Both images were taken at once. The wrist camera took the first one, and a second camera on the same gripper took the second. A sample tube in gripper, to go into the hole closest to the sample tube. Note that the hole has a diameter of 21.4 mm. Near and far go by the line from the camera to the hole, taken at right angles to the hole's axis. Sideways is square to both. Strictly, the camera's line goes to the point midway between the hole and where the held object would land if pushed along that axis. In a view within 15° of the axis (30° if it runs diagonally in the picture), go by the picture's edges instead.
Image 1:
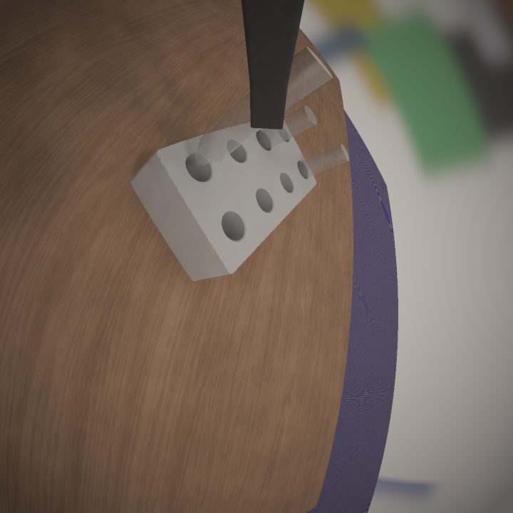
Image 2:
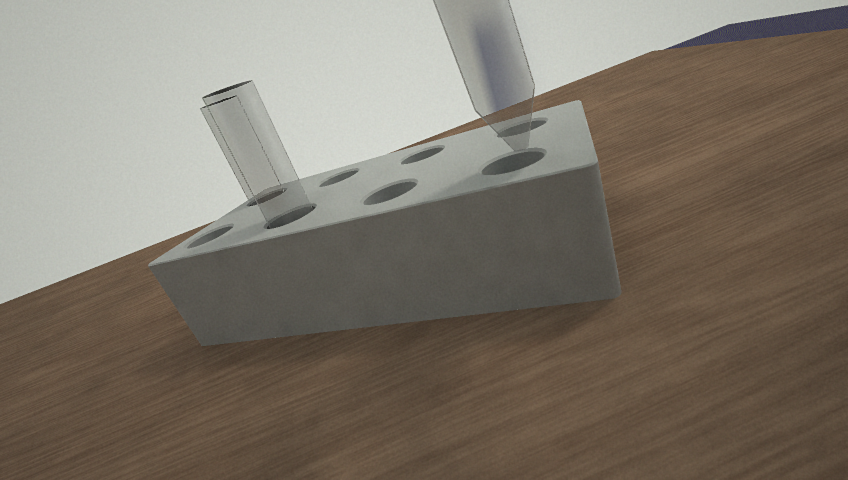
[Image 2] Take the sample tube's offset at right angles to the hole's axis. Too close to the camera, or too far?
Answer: Too close.

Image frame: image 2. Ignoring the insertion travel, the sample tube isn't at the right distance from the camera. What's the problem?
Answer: It's too close to the camera.

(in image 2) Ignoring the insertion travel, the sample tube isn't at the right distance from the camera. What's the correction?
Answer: Move it farther from the camera.

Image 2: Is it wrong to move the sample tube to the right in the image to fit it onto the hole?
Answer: Yes

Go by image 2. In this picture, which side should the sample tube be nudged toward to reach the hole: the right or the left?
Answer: It should be nudged toward the left.

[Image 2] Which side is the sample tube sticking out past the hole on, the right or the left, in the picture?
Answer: right

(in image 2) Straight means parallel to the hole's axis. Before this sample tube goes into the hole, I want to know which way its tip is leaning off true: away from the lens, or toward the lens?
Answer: Away from the lens

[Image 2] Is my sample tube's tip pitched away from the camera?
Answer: Yes.

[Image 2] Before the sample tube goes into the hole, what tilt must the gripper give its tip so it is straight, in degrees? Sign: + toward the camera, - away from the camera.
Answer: +6.0°

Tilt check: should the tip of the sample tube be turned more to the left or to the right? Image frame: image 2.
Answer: left
